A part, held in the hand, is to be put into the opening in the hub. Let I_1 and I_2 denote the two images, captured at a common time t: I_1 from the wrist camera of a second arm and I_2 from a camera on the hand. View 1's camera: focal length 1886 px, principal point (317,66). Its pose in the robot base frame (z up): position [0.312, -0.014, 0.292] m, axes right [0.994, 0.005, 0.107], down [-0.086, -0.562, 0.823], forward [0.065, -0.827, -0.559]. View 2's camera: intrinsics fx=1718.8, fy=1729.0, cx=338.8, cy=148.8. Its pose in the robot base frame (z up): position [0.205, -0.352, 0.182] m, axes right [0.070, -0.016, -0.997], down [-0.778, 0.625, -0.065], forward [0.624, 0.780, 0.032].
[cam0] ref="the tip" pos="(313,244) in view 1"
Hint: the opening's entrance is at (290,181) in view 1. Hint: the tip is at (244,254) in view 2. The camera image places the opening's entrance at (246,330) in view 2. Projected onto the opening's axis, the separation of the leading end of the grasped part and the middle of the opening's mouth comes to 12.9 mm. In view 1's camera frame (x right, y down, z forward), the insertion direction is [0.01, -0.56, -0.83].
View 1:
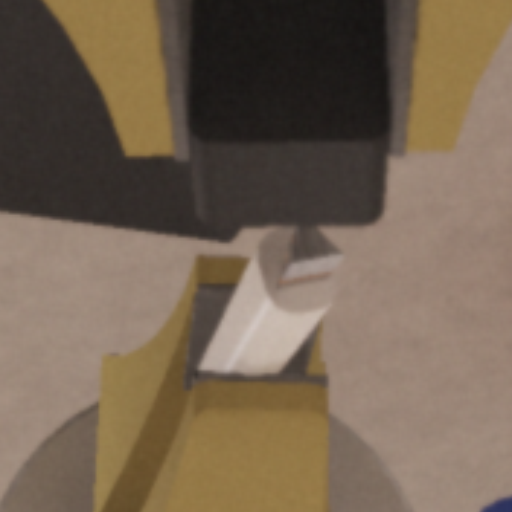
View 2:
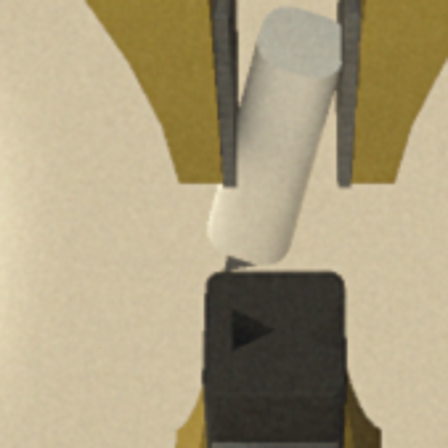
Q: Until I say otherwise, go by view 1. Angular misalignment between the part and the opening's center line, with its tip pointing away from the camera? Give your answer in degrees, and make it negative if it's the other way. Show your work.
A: Tip at (313,244)
30 mm back along its center line: (258,333)
If it were straight, that would be at (312,366)
The difference has a component of 29.6 px away from the camera
At about 7.81 px/mm, that's 29.6 / 7.81 = 3.8 mm
Its back end leans asin(3.8 / 30) = 7° that way, so its tip points toward the camera
=> -7
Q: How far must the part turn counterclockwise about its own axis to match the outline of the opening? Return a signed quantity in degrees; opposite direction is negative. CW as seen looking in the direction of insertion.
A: 16
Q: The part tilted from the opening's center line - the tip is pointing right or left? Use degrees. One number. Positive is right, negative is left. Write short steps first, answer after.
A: Tip at (313,244)
30 mm back along its center line: (258,333)
If it were straight, that would be at (312,366)
The difference has a component of 54.2 px left
At about 8.58 px/mm, that's 54.2 / 8.58 = 6.3 mm
Its back end leans asin(6.3 / 30) = 12° that way, so its tip points right
=> 12
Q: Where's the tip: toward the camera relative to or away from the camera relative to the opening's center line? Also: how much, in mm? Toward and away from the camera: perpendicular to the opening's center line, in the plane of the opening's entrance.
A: 0.0 mm
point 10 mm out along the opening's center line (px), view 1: (291,230)
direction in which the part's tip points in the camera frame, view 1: [0.22, -0.43, -0.87]
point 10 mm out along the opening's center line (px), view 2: (244,284)
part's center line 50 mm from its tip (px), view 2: (301,44)
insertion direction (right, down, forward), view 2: [-0.02, 0.62, 0.78]
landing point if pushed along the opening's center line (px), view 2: (246,314)
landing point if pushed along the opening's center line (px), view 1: (314,181)
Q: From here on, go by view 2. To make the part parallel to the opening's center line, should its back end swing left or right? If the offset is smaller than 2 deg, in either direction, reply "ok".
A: left
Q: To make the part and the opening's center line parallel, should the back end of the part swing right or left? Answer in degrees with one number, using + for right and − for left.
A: -7
